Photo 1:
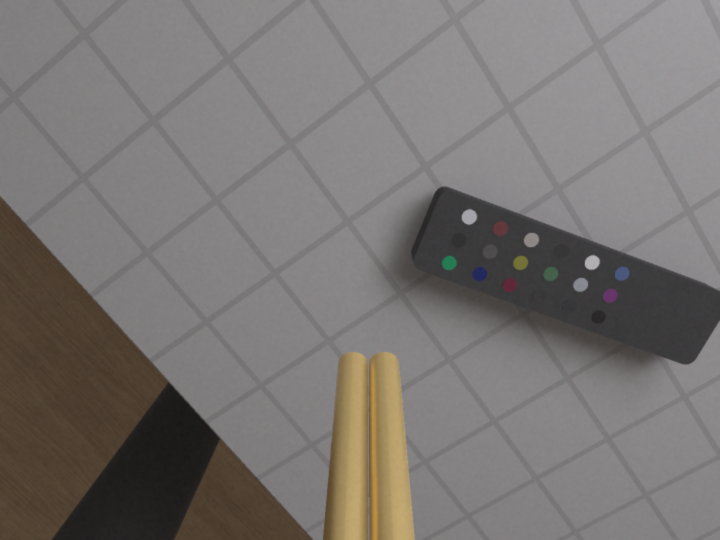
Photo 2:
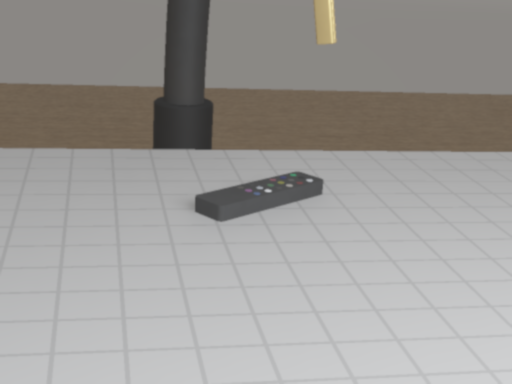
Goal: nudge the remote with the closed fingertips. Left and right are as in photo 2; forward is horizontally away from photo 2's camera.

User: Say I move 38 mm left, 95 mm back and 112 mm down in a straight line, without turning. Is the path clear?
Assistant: Yes.
